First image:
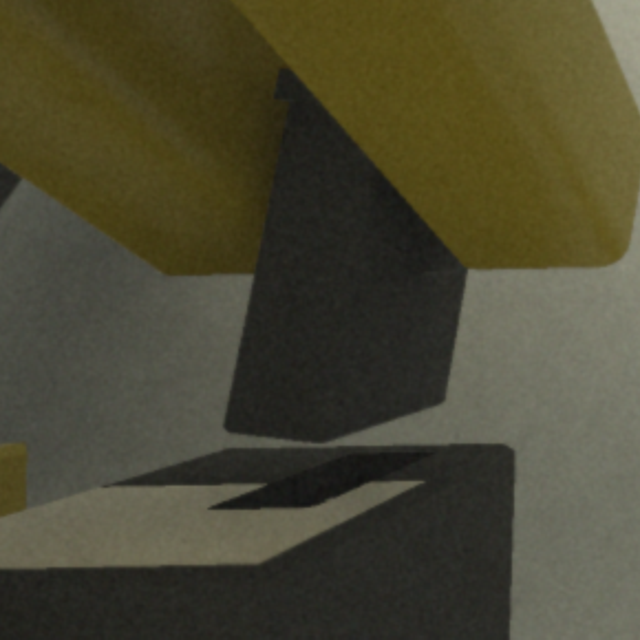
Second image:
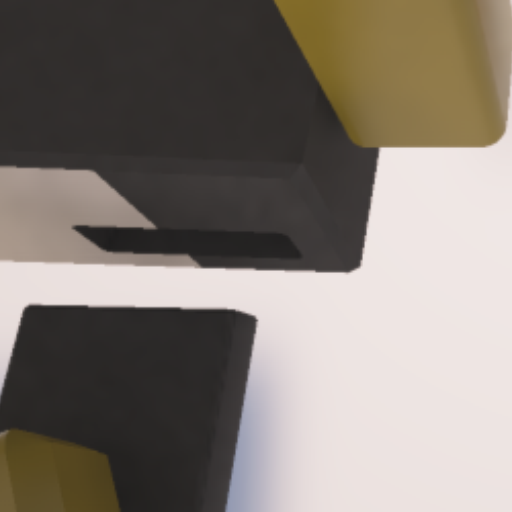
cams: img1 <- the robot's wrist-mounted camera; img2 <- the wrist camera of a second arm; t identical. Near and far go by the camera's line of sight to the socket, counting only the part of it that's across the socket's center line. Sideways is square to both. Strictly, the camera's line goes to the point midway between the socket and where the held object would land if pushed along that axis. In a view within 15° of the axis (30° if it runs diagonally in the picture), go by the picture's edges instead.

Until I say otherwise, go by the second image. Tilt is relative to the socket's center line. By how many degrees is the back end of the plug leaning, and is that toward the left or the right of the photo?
3°, toward the right.

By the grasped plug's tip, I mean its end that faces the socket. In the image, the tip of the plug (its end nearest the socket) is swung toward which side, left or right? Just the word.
left

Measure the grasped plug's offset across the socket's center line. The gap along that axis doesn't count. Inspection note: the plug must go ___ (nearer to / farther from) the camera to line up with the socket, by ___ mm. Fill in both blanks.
Nearer to, 3.4 mm

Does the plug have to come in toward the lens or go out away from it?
in

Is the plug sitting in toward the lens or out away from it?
out

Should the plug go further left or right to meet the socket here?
right

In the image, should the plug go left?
No

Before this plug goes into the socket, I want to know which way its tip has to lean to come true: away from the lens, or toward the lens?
Away from the lens
